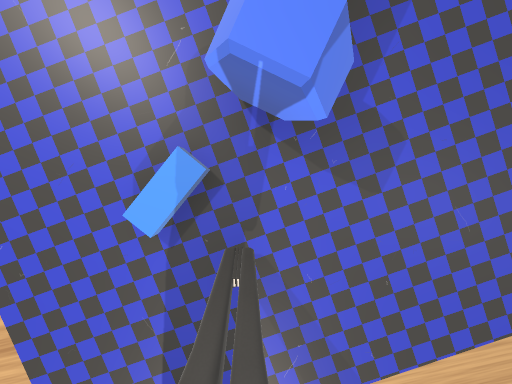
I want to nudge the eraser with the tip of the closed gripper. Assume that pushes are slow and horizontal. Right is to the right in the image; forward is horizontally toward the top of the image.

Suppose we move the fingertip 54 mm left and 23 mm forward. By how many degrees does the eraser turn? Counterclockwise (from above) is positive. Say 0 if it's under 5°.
-32
